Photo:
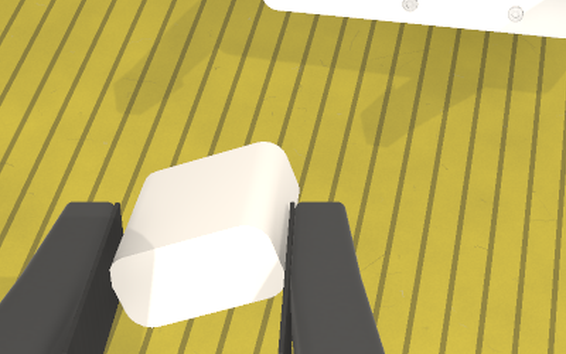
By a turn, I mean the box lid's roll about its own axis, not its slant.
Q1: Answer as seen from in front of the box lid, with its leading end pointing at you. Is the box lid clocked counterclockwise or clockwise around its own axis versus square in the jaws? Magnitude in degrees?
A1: Clockwise, 19°
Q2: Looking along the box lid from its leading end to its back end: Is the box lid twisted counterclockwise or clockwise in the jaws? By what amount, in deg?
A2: Clockwise, 19°
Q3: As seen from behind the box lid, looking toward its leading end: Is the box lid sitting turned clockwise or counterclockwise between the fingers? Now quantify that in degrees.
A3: Counterclockwise, 19°
